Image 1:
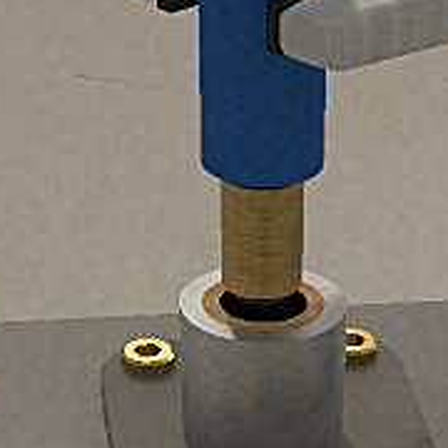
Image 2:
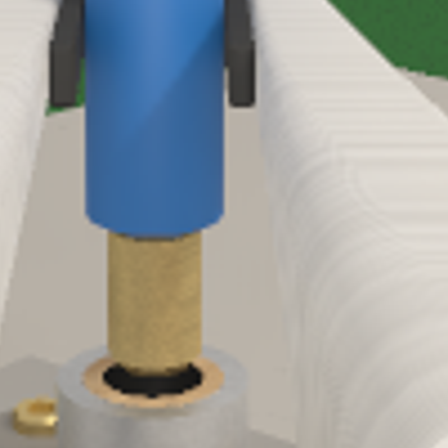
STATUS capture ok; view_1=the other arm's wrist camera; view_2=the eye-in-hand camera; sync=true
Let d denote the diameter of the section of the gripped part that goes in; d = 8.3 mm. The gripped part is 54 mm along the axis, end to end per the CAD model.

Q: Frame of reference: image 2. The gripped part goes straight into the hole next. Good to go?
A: Yes. It's lined up and straight, so guide it straight in.

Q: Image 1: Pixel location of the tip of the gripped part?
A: (261, 291)

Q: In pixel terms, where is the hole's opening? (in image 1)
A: (263, 302)

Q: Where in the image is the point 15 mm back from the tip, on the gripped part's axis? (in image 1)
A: (262, 151)

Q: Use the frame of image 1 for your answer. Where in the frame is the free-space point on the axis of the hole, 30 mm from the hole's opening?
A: (264, 11)

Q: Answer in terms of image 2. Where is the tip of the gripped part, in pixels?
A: (154, 363)

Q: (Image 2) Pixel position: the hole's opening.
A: (153, 377)

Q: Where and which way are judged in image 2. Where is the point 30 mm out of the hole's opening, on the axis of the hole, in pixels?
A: (152, 49)

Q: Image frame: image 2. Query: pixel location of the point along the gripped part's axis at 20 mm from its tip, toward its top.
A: (154, 146)

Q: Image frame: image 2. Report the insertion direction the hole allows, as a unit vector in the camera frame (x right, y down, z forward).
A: [0.00, 0.99, 0.15]

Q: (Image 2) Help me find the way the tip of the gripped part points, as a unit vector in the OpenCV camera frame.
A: [0.00, 0.99, 0.15]

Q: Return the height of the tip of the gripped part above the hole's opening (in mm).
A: 1.2

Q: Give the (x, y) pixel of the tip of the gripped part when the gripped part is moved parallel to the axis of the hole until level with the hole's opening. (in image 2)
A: (154, 376)

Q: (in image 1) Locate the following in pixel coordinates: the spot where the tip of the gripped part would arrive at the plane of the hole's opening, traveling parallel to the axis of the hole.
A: (261, 302)
